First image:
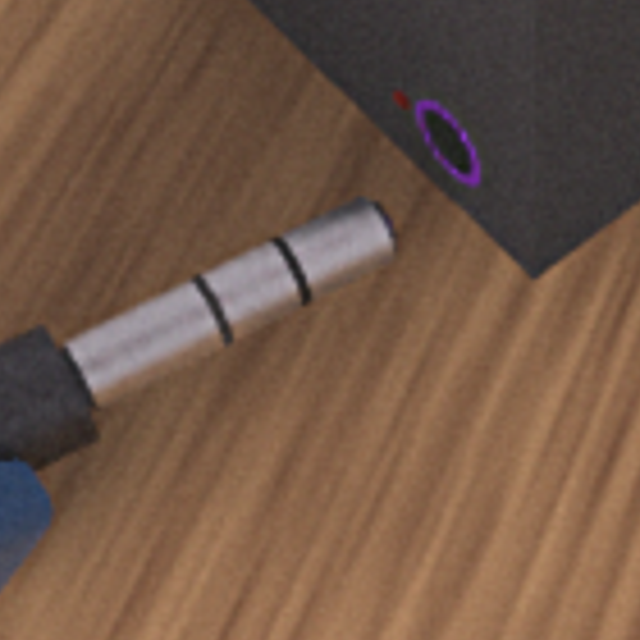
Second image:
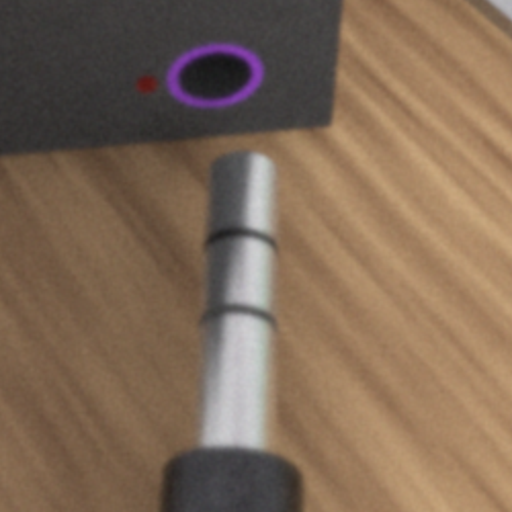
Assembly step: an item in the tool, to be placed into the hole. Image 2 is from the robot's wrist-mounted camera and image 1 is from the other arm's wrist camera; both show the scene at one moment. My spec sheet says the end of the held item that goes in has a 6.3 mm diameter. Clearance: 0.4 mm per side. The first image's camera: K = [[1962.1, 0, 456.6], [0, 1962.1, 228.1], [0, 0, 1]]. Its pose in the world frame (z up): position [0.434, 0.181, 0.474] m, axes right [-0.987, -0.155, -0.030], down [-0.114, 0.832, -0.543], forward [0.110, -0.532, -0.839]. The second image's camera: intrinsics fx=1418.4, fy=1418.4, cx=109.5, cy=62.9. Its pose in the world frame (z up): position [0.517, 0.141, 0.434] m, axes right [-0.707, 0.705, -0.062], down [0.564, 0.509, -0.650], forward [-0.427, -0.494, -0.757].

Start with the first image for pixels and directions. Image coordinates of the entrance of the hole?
(448, 142)
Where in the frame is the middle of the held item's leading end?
(385, 223)
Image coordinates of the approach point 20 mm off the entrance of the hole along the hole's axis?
(265, 270)
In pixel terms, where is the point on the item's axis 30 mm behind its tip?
(70, 381)
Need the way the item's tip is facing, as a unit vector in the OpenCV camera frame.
[0.86, -0.43, 0.28]
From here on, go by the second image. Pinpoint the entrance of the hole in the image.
(214, 76)
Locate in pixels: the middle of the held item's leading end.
(243, 165)
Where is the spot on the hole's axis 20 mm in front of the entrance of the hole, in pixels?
(242, 259)
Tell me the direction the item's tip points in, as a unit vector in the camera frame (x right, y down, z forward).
[0.09, -0.74, 0.66]
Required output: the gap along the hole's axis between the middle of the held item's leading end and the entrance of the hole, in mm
8.6 mm
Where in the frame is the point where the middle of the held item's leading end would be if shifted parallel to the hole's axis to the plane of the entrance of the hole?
(231, 92)
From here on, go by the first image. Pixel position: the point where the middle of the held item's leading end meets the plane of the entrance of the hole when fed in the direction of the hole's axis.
(461, 170)
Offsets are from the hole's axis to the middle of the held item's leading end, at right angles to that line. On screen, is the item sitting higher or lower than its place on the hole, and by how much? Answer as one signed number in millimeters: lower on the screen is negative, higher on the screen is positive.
-2.6 mm
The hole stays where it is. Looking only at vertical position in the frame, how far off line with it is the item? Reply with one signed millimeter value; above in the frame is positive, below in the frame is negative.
-2.6 mm
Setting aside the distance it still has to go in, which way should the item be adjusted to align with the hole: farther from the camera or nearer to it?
Nearer
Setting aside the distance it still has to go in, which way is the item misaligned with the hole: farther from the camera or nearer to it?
Farther
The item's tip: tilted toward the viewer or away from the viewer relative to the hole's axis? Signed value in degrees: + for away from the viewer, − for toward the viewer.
-3.1
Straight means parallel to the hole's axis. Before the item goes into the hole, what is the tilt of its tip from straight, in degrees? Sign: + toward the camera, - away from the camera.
+3.1°
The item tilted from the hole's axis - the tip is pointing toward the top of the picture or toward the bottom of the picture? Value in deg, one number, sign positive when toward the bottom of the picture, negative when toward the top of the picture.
+8.4
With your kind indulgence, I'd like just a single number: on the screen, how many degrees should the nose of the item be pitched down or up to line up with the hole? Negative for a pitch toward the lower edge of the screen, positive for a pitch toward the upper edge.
+8.4°
